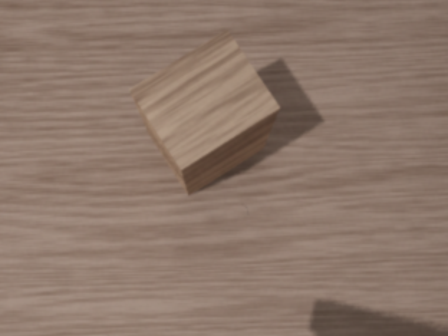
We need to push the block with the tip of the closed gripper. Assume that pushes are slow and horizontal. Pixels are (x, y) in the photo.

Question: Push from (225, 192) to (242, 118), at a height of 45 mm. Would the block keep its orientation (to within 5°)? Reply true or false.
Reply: false
